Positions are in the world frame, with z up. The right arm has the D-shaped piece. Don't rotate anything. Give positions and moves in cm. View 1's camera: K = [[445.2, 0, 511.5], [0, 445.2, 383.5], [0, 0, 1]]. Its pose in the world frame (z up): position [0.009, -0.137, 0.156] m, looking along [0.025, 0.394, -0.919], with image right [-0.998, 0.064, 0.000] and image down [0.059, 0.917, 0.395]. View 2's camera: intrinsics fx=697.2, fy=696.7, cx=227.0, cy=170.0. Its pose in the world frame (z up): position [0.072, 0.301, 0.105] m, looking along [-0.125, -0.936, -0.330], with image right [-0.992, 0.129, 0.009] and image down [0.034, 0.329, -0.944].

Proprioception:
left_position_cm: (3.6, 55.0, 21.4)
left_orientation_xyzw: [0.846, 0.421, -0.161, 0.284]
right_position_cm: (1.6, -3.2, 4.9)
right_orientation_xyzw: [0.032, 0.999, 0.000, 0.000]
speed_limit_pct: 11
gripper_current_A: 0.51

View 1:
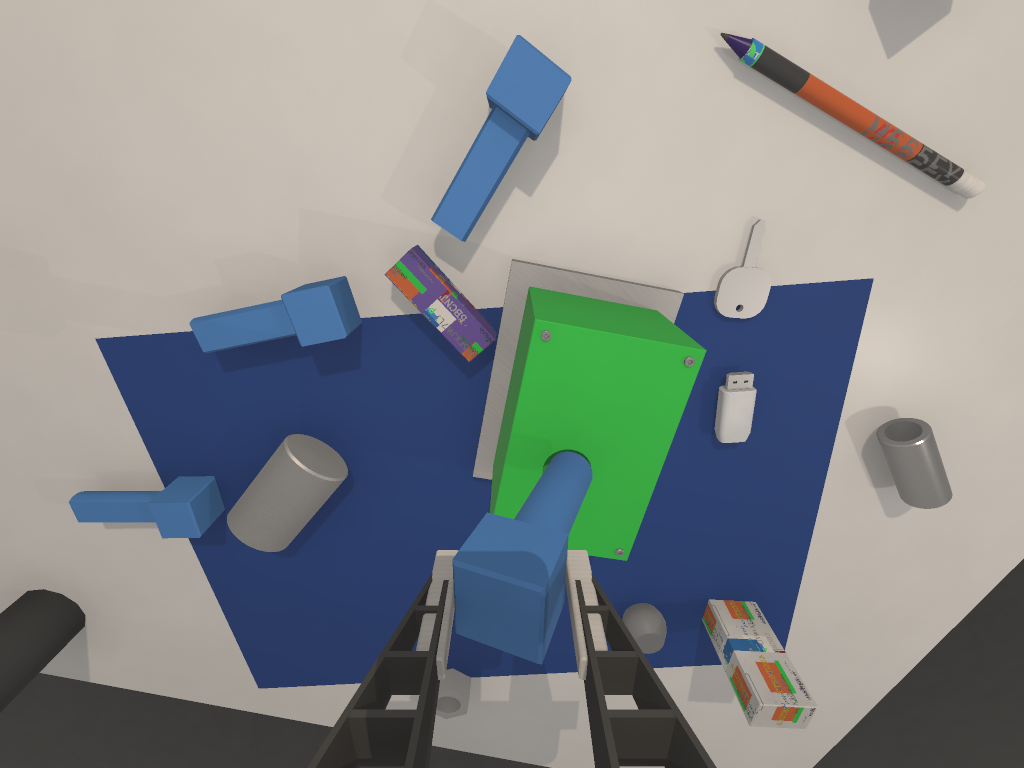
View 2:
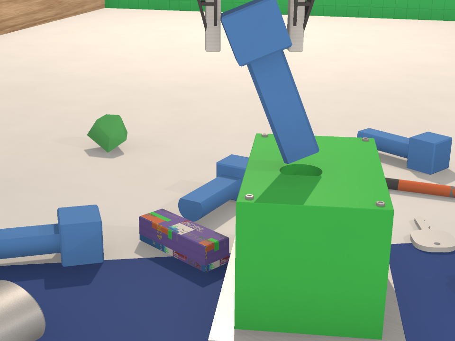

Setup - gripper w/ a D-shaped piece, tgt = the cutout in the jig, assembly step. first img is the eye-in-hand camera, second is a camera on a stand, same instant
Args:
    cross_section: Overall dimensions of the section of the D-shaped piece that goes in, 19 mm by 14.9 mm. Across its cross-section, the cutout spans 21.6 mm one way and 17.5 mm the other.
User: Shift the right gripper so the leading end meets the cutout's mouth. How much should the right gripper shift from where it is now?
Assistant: (0.1, 0.4, -0.7)
